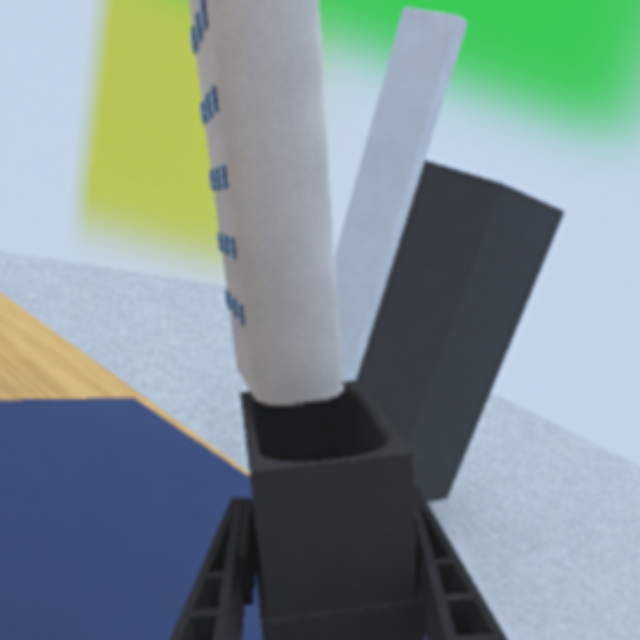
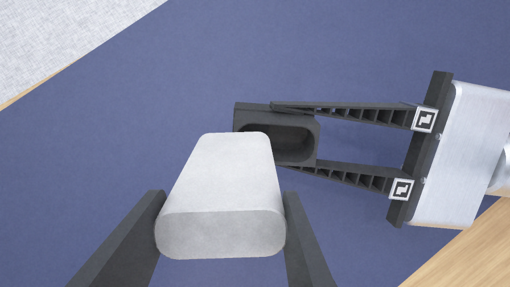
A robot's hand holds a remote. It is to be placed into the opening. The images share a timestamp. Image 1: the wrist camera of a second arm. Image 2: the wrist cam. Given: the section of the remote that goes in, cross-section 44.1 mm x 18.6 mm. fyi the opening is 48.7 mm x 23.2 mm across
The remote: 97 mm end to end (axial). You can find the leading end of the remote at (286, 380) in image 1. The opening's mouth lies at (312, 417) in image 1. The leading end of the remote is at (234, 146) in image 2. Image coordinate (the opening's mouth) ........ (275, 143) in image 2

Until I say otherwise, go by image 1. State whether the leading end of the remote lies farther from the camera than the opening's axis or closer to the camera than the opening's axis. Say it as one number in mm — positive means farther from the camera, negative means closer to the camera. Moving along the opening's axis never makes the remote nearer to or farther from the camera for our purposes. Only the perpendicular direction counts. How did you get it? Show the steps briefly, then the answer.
Image 1: leading end at (286, 380), opening at (312, 417)
Image 2: leading end at (234, 146), opening at (275, 143)
Let g be the gap along the axis, d the offset away from image 1's camera, and s the offset to the right in image 1
s ≈ -4.9 mm
In image 1 it looks 8.8 mm out along the axis: 0.96 g + 0.28 d + 0.01 s = 8.8
In image 2 it looks -24.9 mm across the axis (right is positive): -0.92 d + 0.4 s = -24.9
Solving: g = 1.9 mm, d = 24.9 mm
=> 24.9
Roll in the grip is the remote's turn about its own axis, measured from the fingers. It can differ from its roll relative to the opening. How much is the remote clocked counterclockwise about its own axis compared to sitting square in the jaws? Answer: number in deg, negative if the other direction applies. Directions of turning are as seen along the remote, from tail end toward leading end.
3
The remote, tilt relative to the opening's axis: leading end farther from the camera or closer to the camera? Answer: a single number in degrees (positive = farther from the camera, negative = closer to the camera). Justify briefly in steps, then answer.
If it were straight, the remote would be seen about 77° from end-on
It's seen about 77° from end-on
Its tail end leans 77 - 77 = 0°
=> 0
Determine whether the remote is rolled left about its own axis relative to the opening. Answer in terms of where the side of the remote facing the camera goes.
no
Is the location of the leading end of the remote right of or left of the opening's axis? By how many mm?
4.9 mm left
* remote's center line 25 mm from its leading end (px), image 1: (274, 261)
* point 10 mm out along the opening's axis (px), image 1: (308, 366)
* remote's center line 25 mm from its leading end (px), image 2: (232, 160)
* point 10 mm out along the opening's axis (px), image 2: (276, 148)
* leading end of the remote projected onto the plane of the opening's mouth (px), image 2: (234, 145)
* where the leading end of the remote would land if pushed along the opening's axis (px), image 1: (287, 388)
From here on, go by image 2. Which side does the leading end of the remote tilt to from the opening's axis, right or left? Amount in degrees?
0 degrees
